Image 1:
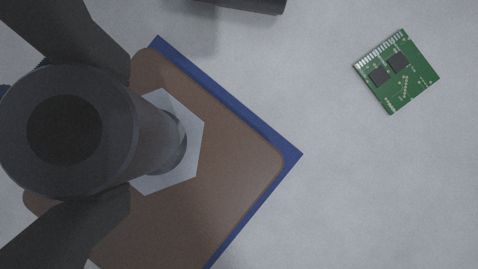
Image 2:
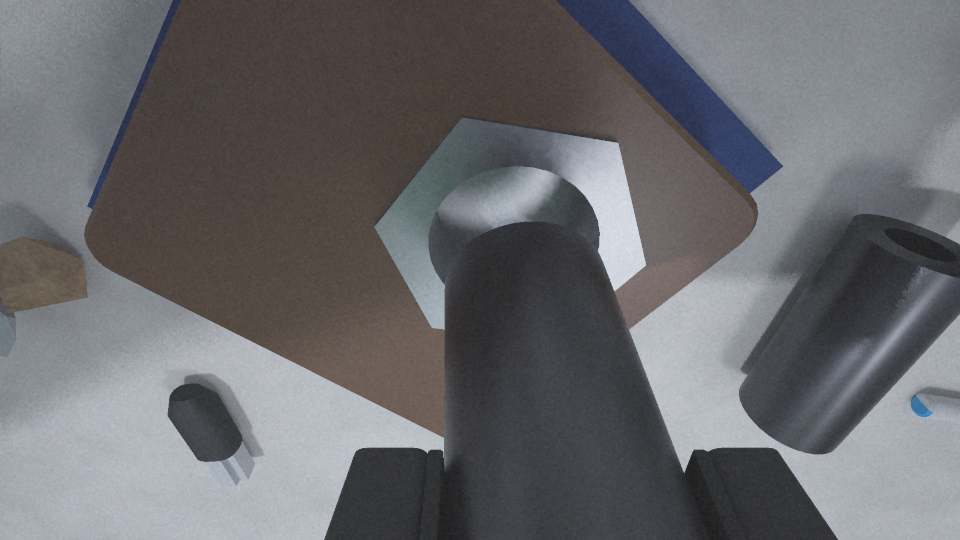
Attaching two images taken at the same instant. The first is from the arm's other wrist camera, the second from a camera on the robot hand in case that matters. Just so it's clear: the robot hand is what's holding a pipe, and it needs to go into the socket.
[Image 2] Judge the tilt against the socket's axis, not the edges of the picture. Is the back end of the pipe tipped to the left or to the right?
right
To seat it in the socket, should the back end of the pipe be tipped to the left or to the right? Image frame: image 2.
left
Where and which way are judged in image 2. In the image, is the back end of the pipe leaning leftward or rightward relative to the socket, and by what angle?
Rightward, 2°
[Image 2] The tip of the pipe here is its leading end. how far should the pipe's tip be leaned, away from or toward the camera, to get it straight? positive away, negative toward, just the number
+6°
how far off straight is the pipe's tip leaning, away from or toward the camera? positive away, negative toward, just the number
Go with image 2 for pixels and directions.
-6°
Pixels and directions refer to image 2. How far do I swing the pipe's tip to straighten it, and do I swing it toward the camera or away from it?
6°, away from the camera
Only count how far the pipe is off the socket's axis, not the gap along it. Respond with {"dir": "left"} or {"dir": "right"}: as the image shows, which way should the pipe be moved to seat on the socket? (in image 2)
{"dir": "left"}
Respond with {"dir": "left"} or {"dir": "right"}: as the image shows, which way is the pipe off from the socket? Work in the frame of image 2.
{"dir": "right"}
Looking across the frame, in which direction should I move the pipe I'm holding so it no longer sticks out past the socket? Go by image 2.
To the left.
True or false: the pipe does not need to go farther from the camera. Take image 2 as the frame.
True
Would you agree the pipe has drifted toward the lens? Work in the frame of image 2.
No
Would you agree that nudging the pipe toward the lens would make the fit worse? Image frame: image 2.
No
